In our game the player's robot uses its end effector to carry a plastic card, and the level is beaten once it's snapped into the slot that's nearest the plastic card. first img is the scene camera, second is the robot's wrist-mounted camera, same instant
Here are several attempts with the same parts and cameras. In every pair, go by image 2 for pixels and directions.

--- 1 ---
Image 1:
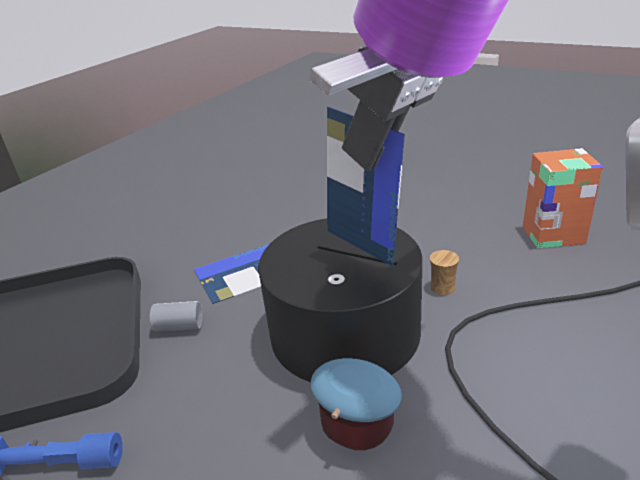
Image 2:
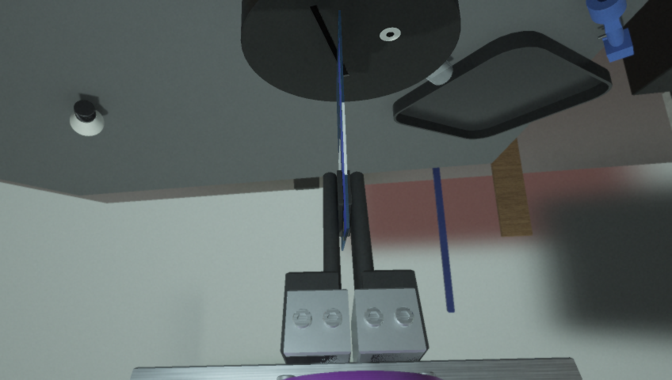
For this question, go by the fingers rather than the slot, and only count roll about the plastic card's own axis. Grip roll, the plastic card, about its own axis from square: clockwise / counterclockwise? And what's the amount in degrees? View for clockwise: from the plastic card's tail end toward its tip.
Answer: 0.0°
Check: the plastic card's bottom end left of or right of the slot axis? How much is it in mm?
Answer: 3 mm right
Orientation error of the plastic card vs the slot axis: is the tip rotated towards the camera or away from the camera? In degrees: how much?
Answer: 5.3° away
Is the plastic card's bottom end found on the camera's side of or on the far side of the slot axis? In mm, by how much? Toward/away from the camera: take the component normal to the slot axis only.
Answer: 5 mm to the camera's side
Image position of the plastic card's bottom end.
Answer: (338, 56)
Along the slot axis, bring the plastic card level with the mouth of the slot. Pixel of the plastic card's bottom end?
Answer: (337, 39)
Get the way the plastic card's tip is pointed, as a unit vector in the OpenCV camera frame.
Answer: [-0.02, -0.95, 0.31]

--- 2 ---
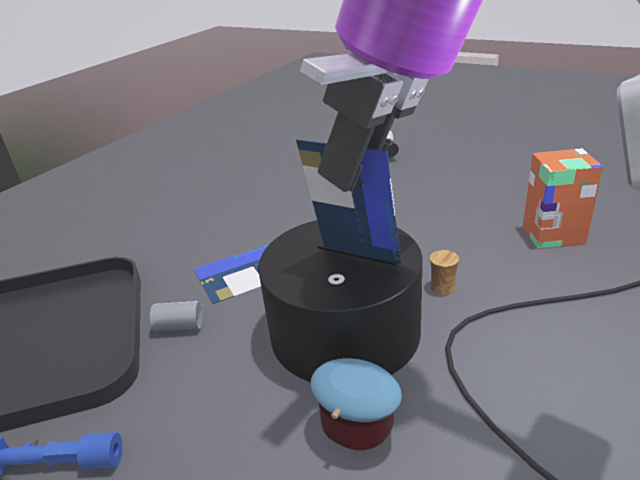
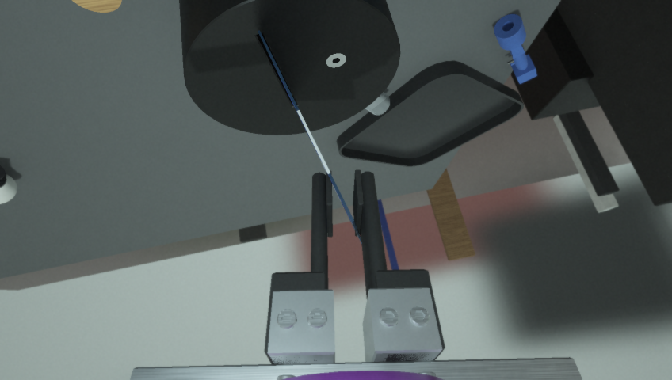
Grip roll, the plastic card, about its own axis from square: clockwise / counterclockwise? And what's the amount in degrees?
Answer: 9.4° counterclockwise
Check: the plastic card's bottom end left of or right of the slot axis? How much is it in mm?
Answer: 0 mm
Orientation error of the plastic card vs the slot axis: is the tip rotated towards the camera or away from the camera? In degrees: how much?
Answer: 2.5° away
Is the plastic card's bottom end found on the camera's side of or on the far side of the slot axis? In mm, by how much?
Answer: 5 mm to the camera's side
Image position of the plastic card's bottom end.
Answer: (278, 72)
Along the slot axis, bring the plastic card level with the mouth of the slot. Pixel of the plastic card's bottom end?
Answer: (278, 70)
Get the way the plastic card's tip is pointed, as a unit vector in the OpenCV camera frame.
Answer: [-0.41, -0.84, 0.35]

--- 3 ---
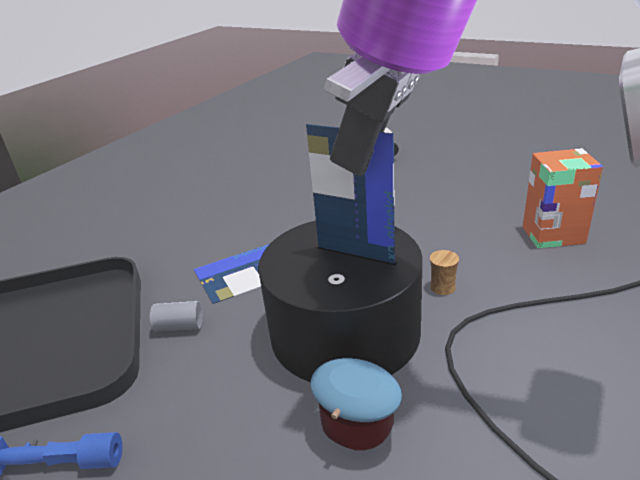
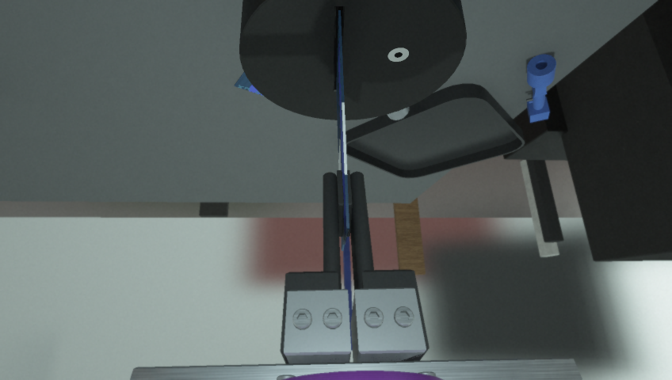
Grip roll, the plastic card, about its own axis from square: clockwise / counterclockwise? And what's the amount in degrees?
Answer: 0.0°
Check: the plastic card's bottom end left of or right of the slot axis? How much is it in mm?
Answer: 0 mm
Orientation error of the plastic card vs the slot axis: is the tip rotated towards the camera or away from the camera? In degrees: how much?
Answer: 0.0°
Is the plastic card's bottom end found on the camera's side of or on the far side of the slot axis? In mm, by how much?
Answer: 0 mm
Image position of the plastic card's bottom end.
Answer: (338, 56)
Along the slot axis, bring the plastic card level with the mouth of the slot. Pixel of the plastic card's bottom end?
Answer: (338, 56)
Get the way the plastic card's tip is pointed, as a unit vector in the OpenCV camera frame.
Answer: [-0.02, -0.95, 0.31]
